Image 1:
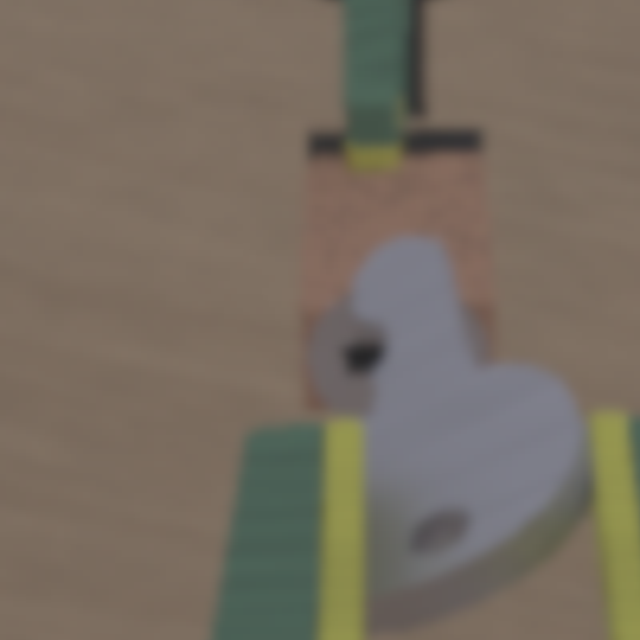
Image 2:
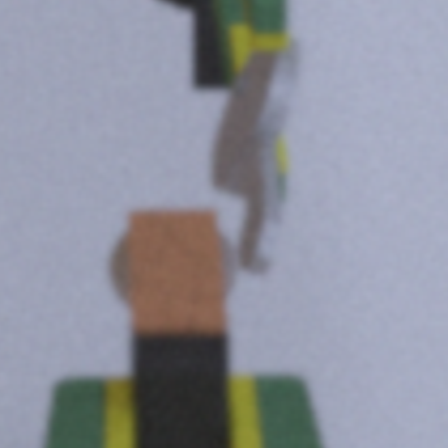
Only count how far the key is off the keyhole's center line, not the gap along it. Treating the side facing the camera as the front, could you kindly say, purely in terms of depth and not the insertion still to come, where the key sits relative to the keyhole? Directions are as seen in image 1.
In front of it
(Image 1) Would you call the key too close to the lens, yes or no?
Yes
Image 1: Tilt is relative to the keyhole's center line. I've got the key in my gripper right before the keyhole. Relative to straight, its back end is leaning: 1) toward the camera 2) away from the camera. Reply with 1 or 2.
1
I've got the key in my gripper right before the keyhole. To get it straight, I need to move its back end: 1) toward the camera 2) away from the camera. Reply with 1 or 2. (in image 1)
2
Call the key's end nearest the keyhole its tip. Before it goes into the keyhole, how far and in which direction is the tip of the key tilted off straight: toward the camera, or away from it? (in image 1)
3° away from the camera
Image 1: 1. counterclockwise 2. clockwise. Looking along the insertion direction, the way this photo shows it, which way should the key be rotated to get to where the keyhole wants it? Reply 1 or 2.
2
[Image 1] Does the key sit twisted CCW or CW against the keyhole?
It sits twisted 23° CCW.
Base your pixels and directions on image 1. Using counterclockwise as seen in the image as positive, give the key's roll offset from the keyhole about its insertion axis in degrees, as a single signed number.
23
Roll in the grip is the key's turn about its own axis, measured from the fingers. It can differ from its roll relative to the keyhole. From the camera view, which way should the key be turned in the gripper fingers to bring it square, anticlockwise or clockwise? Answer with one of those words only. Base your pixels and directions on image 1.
clockwise
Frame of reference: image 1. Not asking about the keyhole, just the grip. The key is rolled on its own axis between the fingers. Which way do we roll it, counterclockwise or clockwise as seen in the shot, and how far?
Clockwise, 23°
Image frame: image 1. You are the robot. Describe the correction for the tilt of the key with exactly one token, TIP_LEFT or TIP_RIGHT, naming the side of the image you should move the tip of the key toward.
TIP_RIGHT
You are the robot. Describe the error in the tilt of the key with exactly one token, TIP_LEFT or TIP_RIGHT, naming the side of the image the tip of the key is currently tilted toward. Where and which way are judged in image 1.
TIP_LEFT
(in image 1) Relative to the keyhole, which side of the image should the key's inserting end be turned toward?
Right
